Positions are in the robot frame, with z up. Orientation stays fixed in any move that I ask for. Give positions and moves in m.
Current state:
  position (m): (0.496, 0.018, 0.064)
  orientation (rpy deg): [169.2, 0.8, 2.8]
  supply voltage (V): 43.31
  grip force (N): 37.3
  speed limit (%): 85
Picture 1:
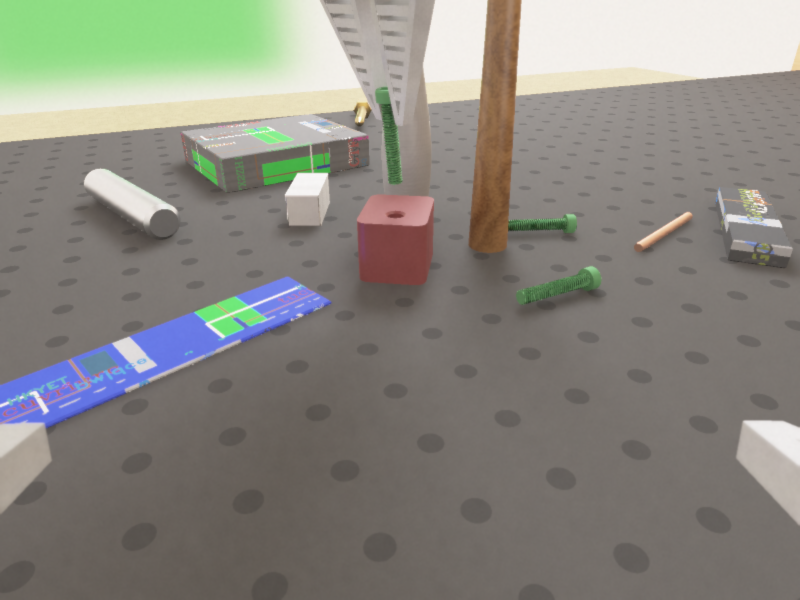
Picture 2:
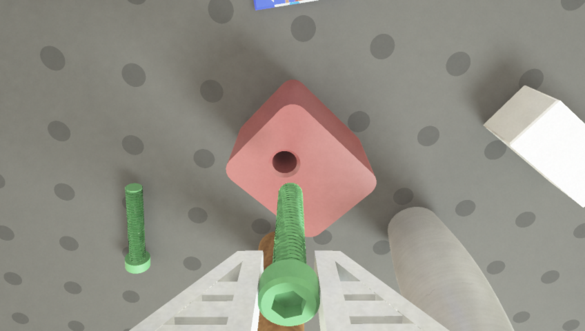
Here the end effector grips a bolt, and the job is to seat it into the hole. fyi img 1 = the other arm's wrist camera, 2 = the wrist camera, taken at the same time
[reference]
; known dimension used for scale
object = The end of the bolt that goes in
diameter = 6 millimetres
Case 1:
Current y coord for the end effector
0.018 m

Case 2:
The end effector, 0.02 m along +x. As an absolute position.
(0.516, 0.018, 0.064)
